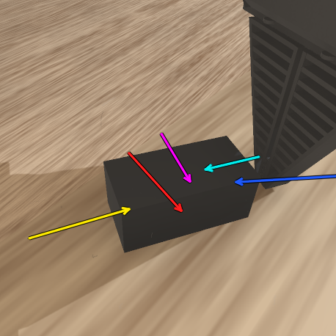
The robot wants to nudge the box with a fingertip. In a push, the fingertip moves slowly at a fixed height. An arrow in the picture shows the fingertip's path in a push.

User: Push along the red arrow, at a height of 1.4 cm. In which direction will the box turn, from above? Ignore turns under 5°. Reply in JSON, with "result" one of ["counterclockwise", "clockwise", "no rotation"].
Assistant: {"result": "counterclockwise"}
